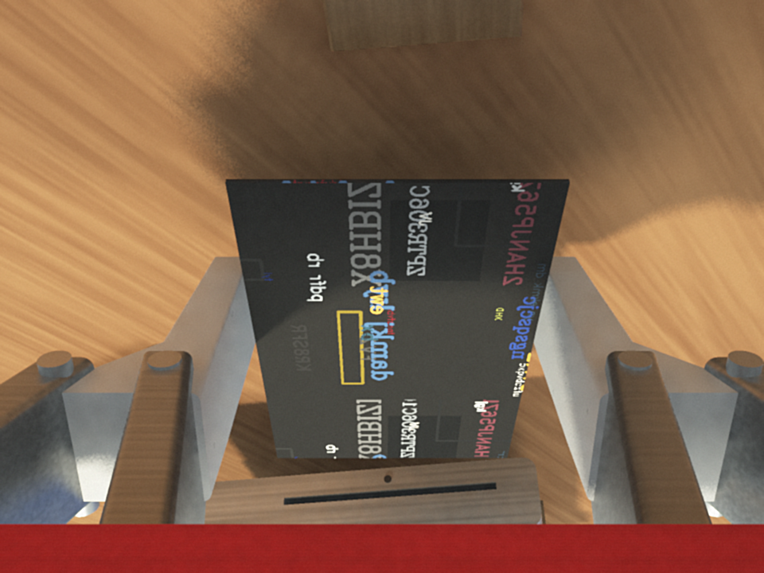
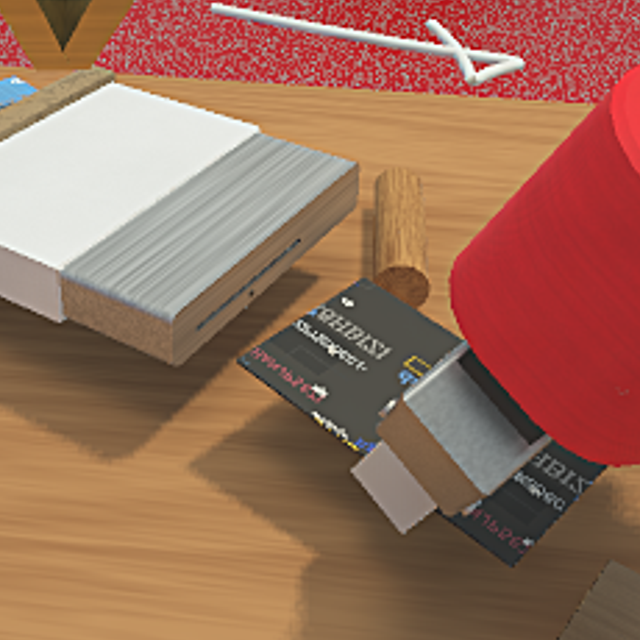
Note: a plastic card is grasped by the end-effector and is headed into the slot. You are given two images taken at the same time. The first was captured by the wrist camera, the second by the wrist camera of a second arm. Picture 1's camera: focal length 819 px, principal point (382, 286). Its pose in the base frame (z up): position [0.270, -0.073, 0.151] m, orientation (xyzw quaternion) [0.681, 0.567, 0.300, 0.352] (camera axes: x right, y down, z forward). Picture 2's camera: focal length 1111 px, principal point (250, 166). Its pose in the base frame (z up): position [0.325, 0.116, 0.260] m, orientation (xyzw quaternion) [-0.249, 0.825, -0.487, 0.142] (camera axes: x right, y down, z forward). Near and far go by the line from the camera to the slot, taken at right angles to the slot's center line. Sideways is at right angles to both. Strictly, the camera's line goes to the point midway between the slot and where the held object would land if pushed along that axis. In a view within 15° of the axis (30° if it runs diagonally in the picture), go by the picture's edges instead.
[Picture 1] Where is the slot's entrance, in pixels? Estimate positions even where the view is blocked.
(388, 493)
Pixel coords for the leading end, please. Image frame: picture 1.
(392, 456)
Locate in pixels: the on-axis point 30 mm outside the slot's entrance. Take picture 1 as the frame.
(365, 446)
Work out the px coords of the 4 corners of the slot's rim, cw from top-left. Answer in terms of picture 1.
(285, 497), (494, 481), (495, 489), (285, 505)
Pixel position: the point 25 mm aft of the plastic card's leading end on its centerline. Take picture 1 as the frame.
(393, 397)
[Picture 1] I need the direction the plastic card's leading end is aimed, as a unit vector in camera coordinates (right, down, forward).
[0.00, 0.66, 0.75]
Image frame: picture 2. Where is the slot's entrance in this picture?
(251, 282)
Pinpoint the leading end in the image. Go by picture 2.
(303, 316)
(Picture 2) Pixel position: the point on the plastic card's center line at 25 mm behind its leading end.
(372, 364)
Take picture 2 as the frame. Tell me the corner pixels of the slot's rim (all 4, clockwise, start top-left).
(196, 327), (300, 237), (299, 242), (196, 332)
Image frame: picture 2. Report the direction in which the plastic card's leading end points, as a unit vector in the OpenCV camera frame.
[-0.72, -0.44, 0.54]
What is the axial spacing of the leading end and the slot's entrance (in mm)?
20.2
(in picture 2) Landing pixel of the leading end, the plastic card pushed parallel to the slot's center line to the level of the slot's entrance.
(242, 293)
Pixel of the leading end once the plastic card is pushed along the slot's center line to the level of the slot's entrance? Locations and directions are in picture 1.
(405, 487)
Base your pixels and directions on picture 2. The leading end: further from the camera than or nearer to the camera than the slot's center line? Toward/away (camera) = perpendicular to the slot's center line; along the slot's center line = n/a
Nearer
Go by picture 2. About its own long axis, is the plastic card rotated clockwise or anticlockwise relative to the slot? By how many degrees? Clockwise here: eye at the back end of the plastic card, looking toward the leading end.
0 deg
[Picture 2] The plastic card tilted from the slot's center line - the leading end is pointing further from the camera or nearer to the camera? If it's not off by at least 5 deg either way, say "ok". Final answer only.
ok
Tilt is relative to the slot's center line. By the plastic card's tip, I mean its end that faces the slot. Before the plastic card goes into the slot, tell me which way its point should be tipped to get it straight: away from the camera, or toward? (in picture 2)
Toward
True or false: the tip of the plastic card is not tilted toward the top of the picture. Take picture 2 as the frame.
False
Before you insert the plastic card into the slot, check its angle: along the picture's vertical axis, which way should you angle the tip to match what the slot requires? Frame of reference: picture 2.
Down
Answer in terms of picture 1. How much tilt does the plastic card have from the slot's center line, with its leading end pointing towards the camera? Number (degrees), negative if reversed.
2
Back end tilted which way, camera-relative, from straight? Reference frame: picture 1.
Away from the camera.
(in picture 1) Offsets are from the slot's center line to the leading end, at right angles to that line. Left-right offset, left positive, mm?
-4.6 mm
